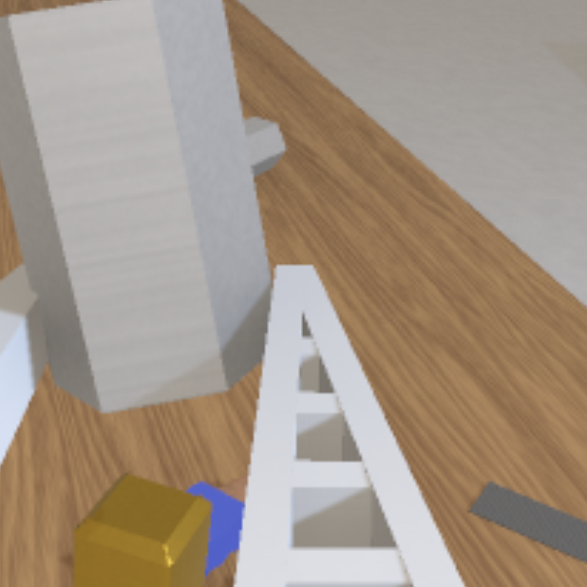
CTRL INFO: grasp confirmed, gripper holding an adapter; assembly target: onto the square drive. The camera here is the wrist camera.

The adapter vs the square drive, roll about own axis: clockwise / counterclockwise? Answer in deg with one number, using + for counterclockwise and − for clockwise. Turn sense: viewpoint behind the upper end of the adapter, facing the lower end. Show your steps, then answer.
Across its lower end, its midline runs from x=62, y=385 to x=275, y=347
Matched to the square drive, that would run from x=76, y=368 to x=269, y=363
So it's rolled about 24° counterclockwise
Final answer: +24
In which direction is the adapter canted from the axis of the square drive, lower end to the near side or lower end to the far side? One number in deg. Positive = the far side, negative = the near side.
-12
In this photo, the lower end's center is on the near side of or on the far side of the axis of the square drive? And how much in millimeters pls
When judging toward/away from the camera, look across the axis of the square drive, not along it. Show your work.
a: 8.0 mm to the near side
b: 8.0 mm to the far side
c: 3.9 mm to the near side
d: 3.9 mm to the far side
Lower end at x=169, y=366, square drive at x=145, y=507
Gap along the axis ≈ 17.5 mm
Pushed straight on, it lands at x=160, y=487
Its miss has a component of 20.7 px to the far side
Scale that way ≈ 5.36 px/mm
Offset = 20.7 / 5.36 = 3.9 mm
Final answer: d
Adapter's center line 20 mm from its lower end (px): x=133, y=195
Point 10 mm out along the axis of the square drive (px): x=150, y=439
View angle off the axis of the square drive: 50°
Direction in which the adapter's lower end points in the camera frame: [0.15, 0.94, 0.30]
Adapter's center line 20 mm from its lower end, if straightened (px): x=181, y=205
